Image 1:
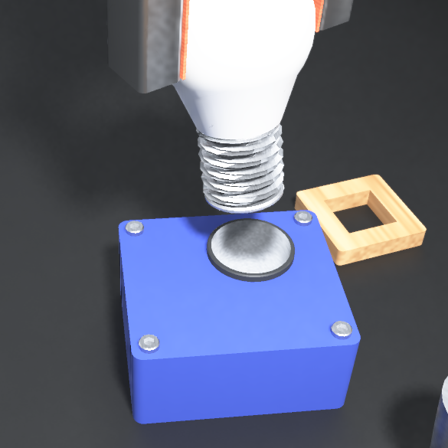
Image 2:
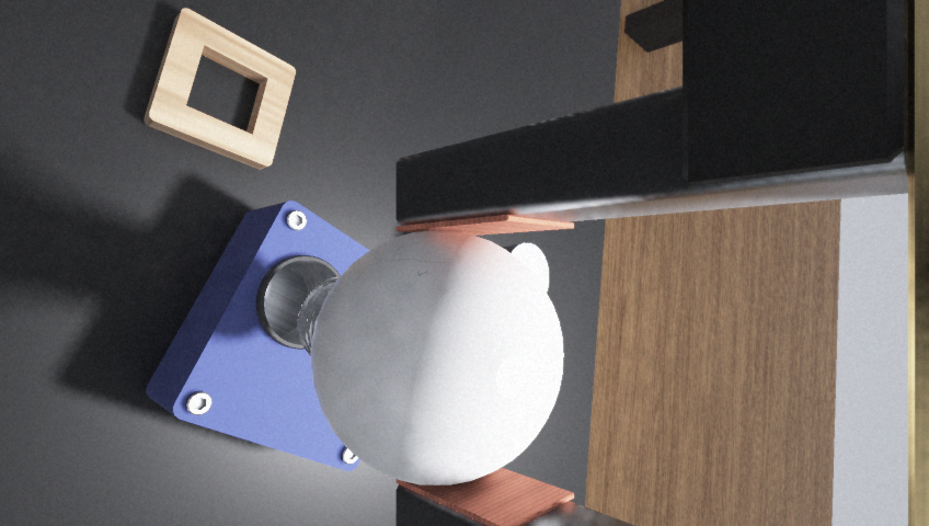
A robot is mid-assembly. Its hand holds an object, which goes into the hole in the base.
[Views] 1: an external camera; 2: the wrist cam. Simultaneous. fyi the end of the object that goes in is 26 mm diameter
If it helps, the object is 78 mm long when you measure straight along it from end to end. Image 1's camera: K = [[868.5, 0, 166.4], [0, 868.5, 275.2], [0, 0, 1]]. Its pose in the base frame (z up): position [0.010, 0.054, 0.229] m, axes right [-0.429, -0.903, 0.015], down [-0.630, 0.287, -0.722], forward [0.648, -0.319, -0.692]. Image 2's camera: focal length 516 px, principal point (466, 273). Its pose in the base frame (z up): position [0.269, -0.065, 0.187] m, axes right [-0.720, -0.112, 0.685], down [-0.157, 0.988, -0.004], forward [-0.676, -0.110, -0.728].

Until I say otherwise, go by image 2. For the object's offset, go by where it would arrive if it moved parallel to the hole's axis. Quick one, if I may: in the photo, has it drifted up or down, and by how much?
Down, 4.6 mm
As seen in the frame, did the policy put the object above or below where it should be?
Below
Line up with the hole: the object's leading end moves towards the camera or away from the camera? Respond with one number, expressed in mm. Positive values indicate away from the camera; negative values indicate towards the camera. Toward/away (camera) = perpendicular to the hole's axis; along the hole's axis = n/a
0.3
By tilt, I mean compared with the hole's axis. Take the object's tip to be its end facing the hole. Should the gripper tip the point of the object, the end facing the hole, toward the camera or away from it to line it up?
Toward the camera
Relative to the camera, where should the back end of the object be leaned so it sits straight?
Away from the camera
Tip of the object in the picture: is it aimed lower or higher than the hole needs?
higher
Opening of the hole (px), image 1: (251, 245)
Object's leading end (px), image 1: (244, 193)
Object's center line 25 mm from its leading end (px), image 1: (238, 121)
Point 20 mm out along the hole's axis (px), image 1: (256, 199)
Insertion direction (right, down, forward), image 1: [-0.02, 0.72, 0.69]
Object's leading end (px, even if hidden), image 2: (342, 321)
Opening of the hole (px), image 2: (306, 302)
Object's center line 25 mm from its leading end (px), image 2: (376, 332)
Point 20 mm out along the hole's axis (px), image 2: (338, 304)
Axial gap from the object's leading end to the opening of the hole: 23.7 mm
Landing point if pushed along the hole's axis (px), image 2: (303, 316)
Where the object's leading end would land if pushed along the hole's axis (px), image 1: (238, 249)
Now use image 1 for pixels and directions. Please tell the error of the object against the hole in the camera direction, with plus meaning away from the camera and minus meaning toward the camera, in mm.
-2.3 mm
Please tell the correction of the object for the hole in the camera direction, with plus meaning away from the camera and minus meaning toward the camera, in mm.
+2.3 mm
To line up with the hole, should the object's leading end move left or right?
Right
